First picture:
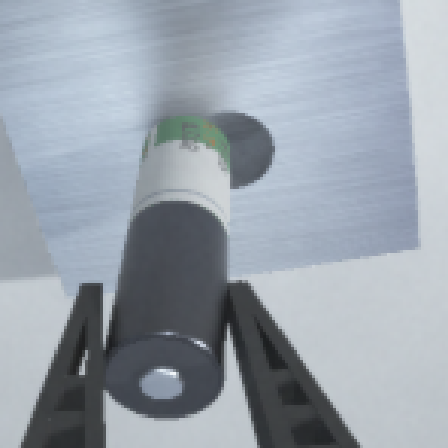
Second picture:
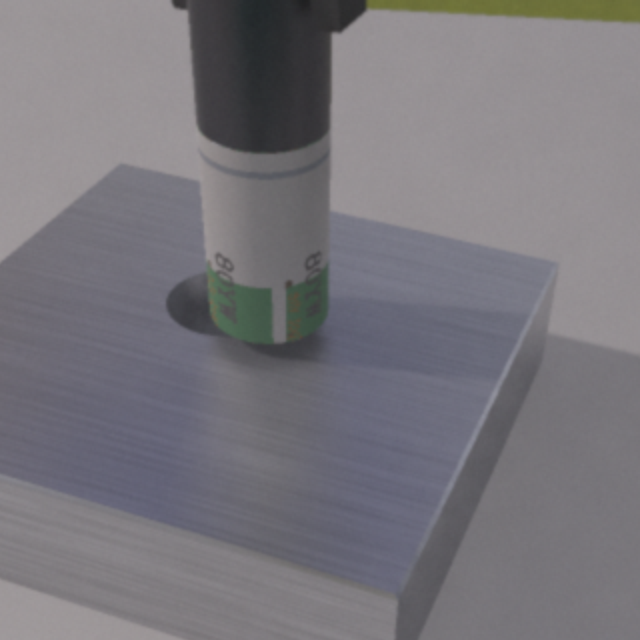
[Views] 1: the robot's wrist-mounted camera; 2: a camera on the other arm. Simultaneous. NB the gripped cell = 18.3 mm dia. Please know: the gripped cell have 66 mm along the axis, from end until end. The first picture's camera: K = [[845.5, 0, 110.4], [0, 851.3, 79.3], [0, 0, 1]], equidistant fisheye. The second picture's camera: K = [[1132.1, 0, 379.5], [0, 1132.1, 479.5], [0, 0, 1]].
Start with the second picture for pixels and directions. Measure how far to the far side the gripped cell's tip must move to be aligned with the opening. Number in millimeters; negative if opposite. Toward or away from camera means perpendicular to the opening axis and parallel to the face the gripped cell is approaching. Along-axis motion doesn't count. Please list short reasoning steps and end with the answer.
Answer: The second picture: leading end at [269, 309], opening at [227, 301]
The first picture: leading end at [186, 153], opening at [229, 151]
Let g be the gap along the axis, d the offset away from the second picture's camera, and s the offset to the right in the second picture
s ≈ 6.6 mm
In the second picture it looks -1.4 mm out along the axis: 0.84 g + 0.55 d - 0.01 s = -1.4
In the first picture it looks -9.0 mm across the axis (right is positive): 0.58 d - 0.81 s = -9.0
Solving: g = 2.5 mm, d = -6.3 mm
Answer: 6.3
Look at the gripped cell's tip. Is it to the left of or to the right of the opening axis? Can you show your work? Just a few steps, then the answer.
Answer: Leading end at [269, 309], opening at [227, 301]
Gap along the axis ≈ 2.5 mm
Pushed straight in, it lands at [270, 323]
Its miss has a component of 42.1 px right
Scale that way ≈ 6.35 px/mm
Offset = 42.1 / 6.35 = 6.6 mm
Answer: right
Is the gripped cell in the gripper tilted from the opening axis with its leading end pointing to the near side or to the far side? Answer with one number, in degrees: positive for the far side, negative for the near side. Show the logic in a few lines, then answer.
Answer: If it were straight, the gripped cell would be seen about 56° from end-on
It's seen about 54° from end-on
Its rear end leans 56 - 54 = 2° to the near side, so its leading end points to the far side
Answer: 2
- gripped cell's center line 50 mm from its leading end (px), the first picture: [169, 312]
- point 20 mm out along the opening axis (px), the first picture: [230, 207]
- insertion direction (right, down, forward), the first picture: [0.11, -0.46, 0.88]
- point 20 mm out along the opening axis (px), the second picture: [221, 187]
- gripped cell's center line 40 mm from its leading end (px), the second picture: [261, 58]
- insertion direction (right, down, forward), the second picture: [-0.05, 0.74, 0.67]
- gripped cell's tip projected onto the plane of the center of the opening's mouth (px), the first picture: [186, 147]
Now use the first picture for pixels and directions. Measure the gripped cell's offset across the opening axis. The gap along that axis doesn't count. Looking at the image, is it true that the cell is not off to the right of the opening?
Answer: Yes
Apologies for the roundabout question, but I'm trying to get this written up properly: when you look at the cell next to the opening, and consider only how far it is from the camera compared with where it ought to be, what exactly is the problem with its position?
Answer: It's too close to the camera
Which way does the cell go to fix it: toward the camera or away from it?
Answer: Away from the camera, 0.7 mm.
